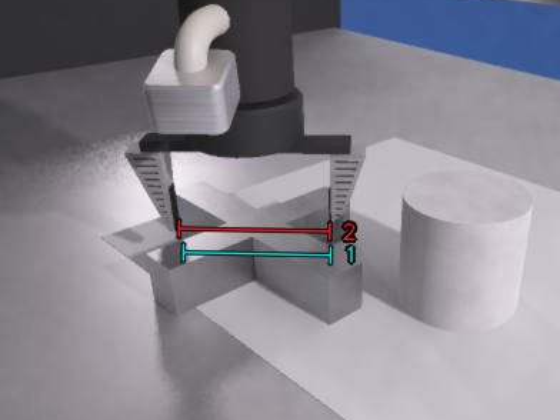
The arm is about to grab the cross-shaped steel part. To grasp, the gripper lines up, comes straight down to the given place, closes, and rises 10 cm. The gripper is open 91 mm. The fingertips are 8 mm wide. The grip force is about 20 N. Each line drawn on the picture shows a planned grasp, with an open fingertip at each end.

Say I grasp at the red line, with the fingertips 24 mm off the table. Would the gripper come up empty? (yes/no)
no
